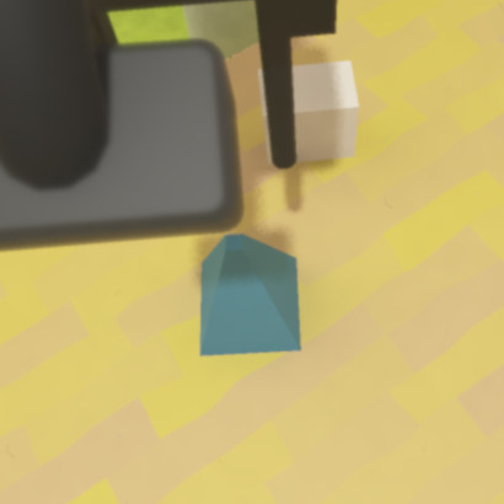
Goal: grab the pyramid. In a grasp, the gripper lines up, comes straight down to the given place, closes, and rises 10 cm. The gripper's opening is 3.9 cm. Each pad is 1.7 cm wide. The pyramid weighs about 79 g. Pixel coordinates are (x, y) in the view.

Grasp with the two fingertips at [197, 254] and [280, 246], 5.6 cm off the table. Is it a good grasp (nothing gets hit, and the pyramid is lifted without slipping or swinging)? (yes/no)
yes
